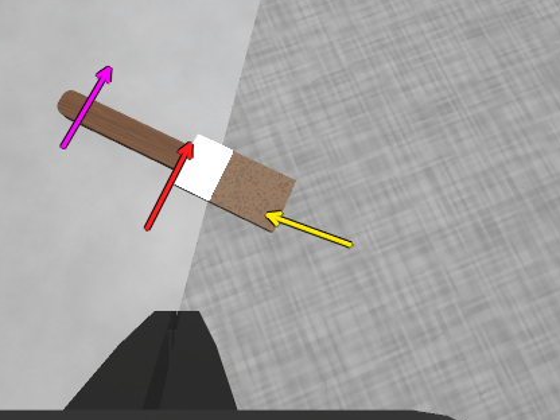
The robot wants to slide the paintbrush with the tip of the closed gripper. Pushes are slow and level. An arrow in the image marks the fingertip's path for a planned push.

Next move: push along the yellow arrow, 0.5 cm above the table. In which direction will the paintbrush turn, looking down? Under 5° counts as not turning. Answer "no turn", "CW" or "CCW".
no turn
